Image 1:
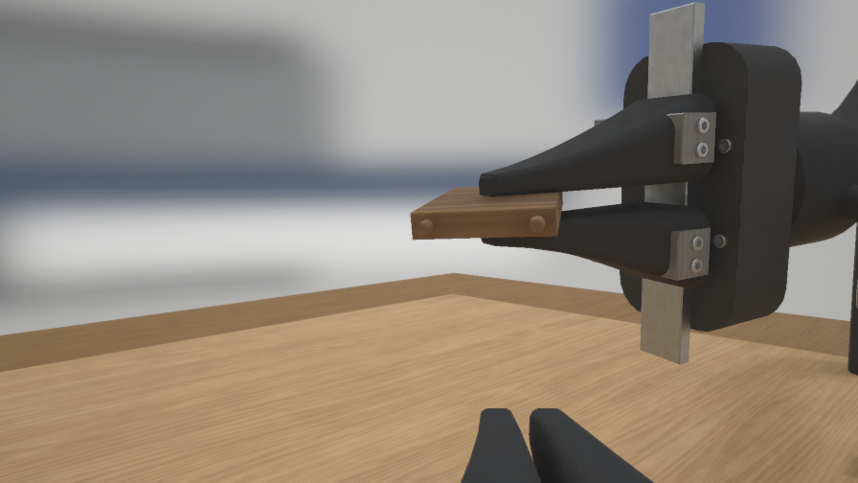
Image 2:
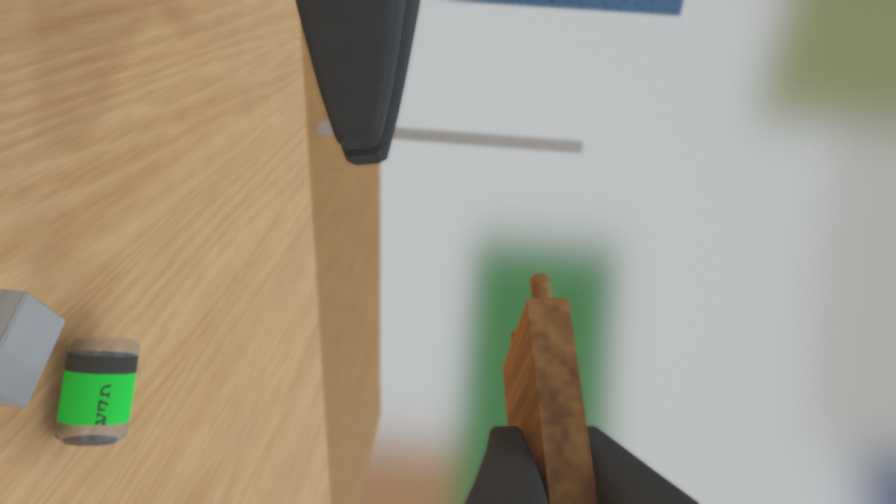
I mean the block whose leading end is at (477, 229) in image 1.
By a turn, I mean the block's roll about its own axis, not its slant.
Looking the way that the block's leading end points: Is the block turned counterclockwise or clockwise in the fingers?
Clockwise
